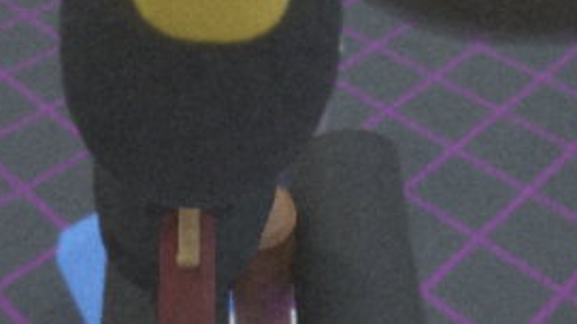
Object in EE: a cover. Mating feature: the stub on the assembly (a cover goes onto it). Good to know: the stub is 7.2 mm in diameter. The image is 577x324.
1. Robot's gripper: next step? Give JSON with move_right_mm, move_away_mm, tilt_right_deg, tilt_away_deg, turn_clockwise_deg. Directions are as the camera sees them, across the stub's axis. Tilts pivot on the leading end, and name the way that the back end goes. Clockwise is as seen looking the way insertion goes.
{"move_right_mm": 7.2, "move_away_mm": 1.6, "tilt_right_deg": -7, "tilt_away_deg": 7, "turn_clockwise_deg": 0}
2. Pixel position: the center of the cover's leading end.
[181, 217]
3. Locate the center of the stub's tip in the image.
[258, 210]
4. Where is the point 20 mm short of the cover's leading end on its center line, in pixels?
[191, 120]
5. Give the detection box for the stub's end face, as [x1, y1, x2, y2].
[229, 185, 287, 236]
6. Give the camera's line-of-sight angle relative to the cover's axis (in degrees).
20
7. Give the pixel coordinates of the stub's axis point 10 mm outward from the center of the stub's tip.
[256, 158]
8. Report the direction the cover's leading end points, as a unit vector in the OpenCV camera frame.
[-0.12, 0.46, 0.88]
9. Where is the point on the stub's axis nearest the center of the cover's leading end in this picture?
[257, 191]
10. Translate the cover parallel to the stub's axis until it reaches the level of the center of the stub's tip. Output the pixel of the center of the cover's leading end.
[185, 235]
